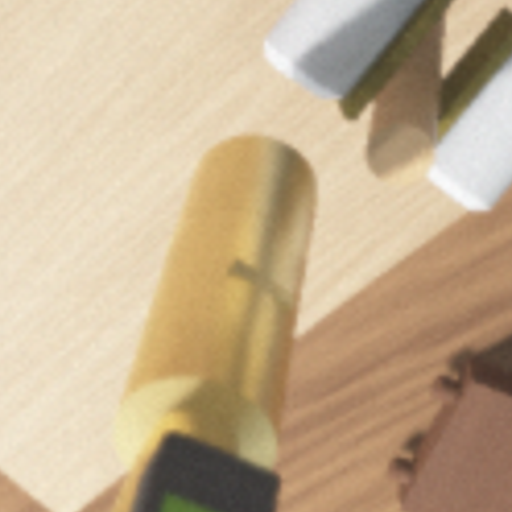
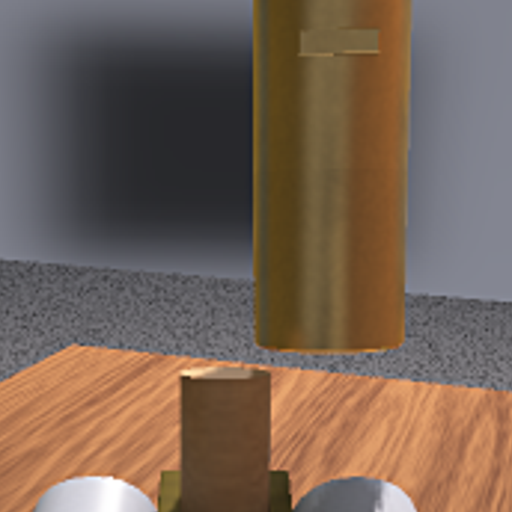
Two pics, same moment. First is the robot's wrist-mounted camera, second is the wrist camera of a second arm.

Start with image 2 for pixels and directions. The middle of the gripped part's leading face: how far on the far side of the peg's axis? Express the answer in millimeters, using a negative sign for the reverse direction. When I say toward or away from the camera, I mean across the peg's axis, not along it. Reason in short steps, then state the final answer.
Image 2: leading end at (328, 344), peg at (225, 372)
Image 1: leading end at (255, 189), peg at (400, 155)
Let g be the gap along the axis, d the offset away from image 2's camera, and s the offset to the right in image 2
s ≈ 9.9 mm
In image 2 it looks 3.0 mm out along the axis: 0.99 g + 0.13 d - 0.01 s = 3.0
In image 1 it looks 5.9 mm out along the axis: 0.48 g + 0.7 d - 0.52 s = 5.9
Solving: g = 1.2 mm, d = 15.0 mm
Final answer: +15.0
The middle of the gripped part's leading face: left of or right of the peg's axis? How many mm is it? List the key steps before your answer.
Leading end at (328, 344), peg at (225, 372)
Gap along the axis ≈ 1.2 mm
Pushed straight on, it lands at (328, 355)
Its miss has a component of 102.2 px right
Scale that way ≈ 10.3 px/mm
Offset = 102.2 / 10.3 = 9.9 mm
Final answer: right, 9.9 mm
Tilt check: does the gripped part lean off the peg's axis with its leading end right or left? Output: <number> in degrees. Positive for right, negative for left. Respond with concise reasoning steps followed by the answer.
Leading end at (328, 344)
30 mm back along its center line: (331, 38)
If it were straight, that would be at (335, 39)
The difference has a component of 4.3 px left
At about 10.29 px/mm, that's 4.3 / 10.29 = 0.4 mm
Its rear end leans asin(0.4 / 30) = 1° that way, so its leading end points right
Final answer: +1
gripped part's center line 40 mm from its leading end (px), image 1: (203, 402)
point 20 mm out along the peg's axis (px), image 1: (388, 246)
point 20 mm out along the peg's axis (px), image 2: (226, 145)
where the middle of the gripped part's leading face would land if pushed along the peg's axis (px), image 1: (256, 184)
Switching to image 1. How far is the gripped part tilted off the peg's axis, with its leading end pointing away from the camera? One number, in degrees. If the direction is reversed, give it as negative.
+1
